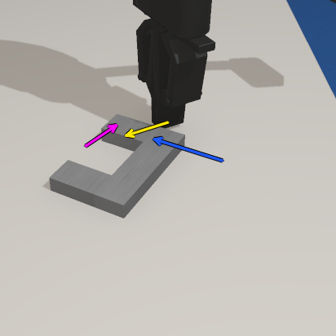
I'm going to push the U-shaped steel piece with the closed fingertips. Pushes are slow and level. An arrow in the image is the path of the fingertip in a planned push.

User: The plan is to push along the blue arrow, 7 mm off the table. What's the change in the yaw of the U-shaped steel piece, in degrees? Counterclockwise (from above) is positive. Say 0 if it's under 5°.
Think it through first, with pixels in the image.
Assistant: The push goes from [222, 160] to [154, 139].
In the image, it goes mostly left.
The center of mass is at [126, 163].
The push's line passes above the center of mass.
Pushing left, above the center of mass, turns it counterclockwise.
Answer: 26
